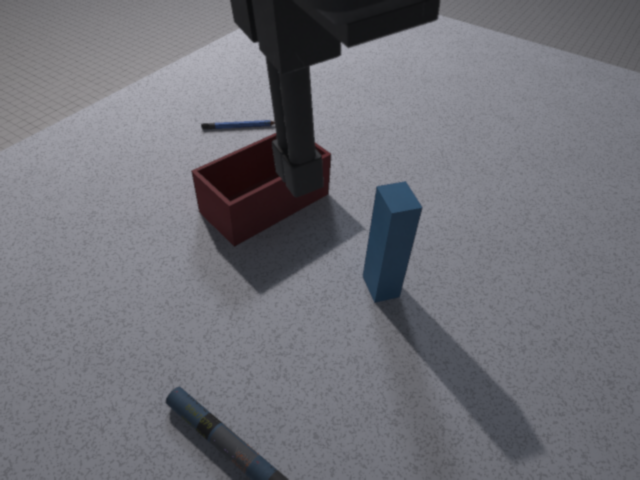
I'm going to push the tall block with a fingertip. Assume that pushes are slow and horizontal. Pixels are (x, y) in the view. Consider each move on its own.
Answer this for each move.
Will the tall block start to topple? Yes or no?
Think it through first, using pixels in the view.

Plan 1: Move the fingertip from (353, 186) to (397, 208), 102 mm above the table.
Center of mass: (389, 245)
The push is 102 mm up, and the edge of the base is 21 mm past the center of mass.
Tipping takes table friction over about 0.2, and most tables have more.
Answer: Yes

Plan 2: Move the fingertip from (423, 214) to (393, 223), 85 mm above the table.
Center of mass: (389, 245)
The push is 85 mm up, and the edge of the base is 14 mm past the center of mass.
Tipping takes table friction over about 0.2, and most tables have more.
Answer: Yes
